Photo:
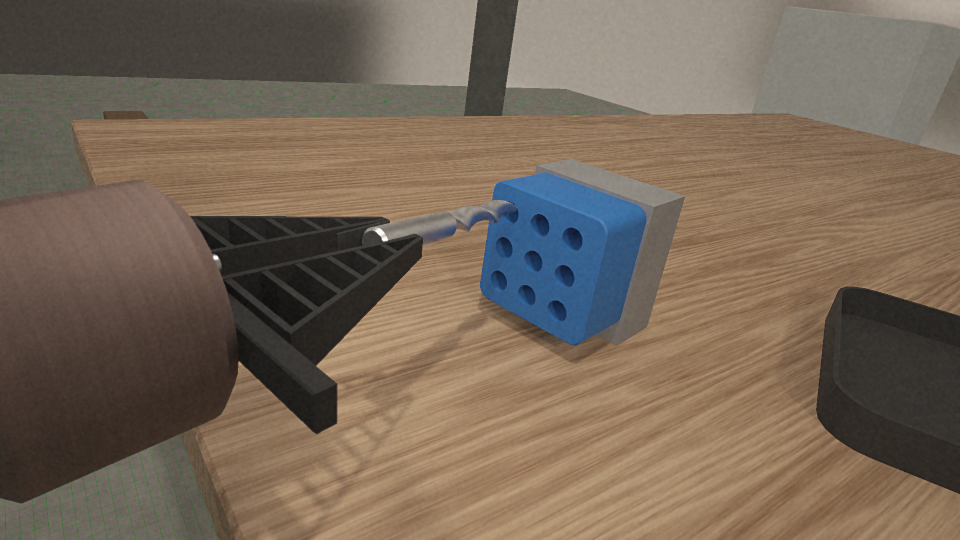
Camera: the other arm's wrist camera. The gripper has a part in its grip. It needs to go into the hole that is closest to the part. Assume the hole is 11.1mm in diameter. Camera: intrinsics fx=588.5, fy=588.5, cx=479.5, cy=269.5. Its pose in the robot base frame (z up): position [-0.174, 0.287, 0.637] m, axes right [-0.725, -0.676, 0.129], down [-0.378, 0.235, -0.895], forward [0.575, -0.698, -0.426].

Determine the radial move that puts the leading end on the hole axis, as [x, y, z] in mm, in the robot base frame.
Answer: [0.3, 0.0, -2.9]
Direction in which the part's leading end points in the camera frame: [0.46, -0.20, 0.86]
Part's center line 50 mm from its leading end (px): x=456, y=221
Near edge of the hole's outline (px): x=518, y=210
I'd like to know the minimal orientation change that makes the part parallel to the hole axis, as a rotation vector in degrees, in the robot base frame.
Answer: [-8, 0, -14]
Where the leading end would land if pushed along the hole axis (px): x=511, y=207
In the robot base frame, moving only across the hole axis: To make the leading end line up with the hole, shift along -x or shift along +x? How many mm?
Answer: +x, 0.3 mm
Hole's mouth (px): x=509, y=212
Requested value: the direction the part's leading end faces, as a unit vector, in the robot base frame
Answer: [0.24, -0.96, -0.13]
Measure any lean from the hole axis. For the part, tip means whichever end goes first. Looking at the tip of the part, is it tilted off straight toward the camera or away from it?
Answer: Away
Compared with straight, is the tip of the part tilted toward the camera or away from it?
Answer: The tip is tilted 16° away from the camera.
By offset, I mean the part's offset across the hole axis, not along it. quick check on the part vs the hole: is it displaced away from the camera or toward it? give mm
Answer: toward the camera, 1.7 mm
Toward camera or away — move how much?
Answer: 1.7 mm away from the camera.
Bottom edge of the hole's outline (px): x=512, y=224
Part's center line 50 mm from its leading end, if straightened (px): x=431, y=227
